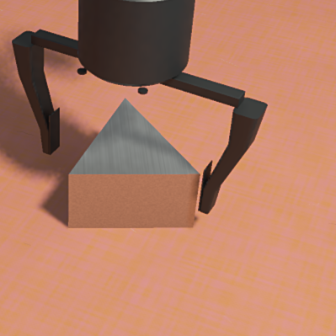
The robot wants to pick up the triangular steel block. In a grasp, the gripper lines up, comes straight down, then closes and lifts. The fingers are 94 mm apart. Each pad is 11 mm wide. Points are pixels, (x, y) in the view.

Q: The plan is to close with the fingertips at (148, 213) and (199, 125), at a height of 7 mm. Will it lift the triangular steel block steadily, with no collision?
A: No.
